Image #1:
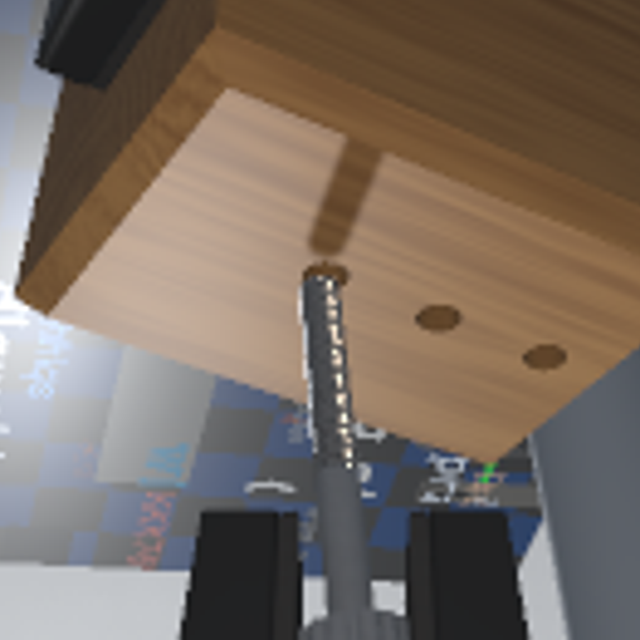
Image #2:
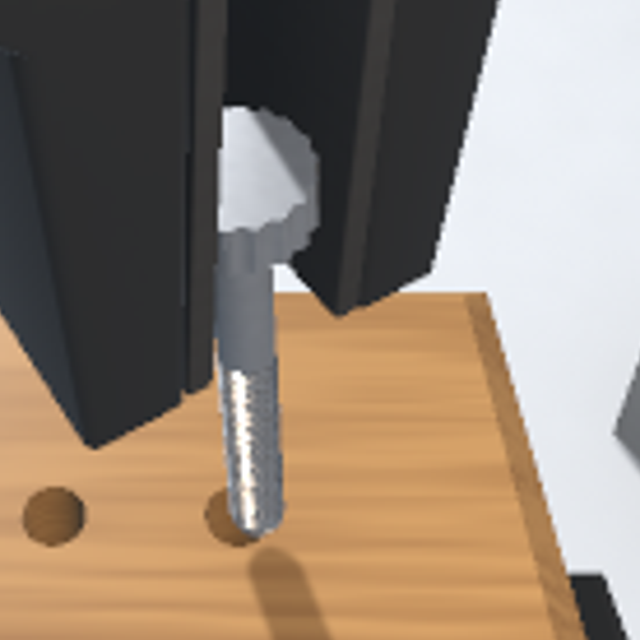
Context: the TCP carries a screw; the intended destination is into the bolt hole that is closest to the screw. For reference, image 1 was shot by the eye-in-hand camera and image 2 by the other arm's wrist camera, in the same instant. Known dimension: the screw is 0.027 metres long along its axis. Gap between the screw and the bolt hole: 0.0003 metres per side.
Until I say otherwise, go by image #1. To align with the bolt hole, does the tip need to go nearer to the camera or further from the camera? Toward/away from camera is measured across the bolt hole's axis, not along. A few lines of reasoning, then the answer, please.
Image #1: tip at (318, 286), bolt hole at (325, 276)
Image #2: tip at (257, 510), bolt hole at (236, 516)
Let g be the gap along the axis, d the offset away from image #1's camera, and s the offset to the right in image #1
s ≈ -0.5 mm
In image #1 it looks 0.7 mm out along the axis: 0.81 g + 0.58 d = 0.7
In image #2 it looks 1.1 mm across the axis (right is positive): -0.59 d - 0.81 s = 1.1
Solving: g = 1.7 mm, d = -1.2 mm
Answer: Further
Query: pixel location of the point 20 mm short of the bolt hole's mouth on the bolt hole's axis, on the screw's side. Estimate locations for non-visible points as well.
(321, 550)
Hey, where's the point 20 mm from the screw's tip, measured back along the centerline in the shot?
(346, 568)
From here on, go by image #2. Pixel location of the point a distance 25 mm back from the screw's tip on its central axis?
(234, 193)
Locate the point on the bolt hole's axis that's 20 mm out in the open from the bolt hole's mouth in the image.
(252, 263)
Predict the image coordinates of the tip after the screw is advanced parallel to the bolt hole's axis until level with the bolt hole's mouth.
(256, 529)
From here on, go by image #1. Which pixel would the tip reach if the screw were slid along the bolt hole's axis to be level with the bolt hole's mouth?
(319, 266)
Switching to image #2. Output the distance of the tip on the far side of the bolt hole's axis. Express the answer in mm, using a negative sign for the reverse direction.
-0.7
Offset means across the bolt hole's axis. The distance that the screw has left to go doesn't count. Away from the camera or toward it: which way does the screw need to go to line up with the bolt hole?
away
